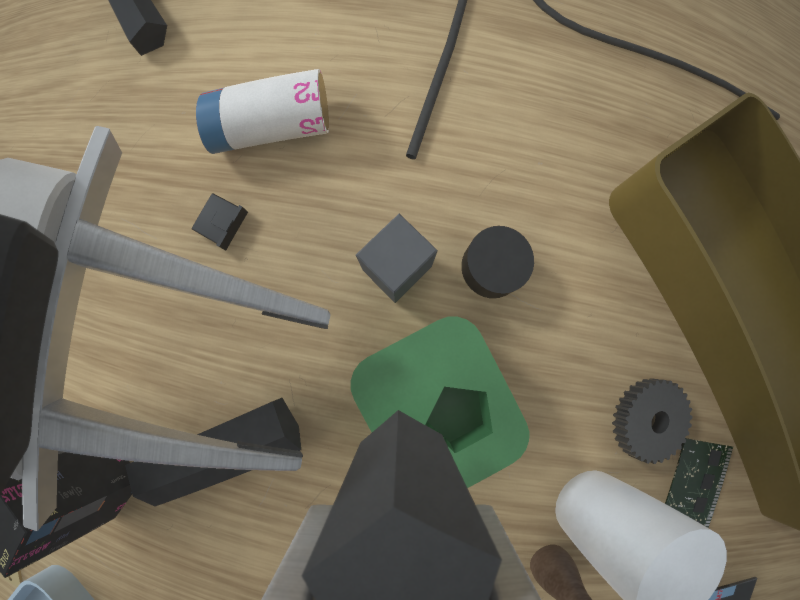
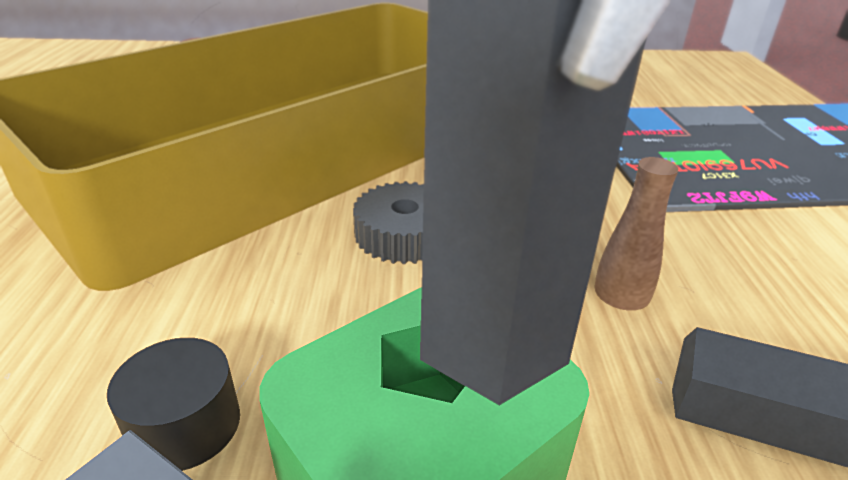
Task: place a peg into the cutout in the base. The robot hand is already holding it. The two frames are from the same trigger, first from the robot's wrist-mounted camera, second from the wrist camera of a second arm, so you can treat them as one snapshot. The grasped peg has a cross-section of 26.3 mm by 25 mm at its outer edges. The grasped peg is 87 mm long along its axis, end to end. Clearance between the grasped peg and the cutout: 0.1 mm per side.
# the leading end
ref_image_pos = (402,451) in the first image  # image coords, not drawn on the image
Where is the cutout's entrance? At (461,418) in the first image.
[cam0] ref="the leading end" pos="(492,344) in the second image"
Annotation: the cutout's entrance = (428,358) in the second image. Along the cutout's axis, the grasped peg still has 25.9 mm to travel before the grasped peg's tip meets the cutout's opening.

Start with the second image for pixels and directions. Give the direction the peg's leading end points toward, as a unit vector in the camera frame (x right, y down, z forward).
[-0.02, 0.82, 0.57]
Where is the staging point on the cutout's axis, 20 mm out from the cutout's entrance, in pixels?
(431,294)
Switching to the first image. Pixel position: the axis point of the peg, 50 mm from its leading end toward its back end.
(403,505)
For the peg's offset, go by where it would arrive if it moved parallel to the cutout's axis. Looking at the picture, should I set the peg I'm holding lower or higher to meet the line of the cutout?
higher
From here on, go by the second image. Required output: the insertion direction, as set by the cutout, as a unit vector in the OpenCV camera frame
[-0.02, 0.82, 0.57]
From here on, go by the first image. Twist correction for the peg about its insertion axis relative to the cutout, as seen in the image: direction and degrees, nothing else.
counterclockwise 22°
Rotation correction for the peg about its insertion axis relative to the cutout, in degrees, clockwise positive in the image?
-22
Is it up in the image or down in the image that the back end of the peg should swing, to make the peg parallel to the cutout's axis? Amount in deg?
0°
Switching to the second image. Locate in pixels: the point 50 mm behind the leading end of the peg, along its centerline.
(526,74)
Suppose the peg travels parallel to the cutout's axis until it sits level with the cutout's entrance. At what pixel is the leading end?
(481,433)
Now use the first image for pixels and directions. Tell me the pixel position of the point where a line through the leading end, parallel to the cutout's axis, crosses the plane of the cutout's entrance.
(402,435)
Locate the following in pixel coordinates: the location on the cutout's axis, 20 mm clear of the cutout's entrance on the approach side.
(469,427)
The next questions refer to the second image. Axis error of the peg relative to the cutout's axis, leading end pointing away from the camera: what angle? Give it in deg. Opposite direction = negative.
0
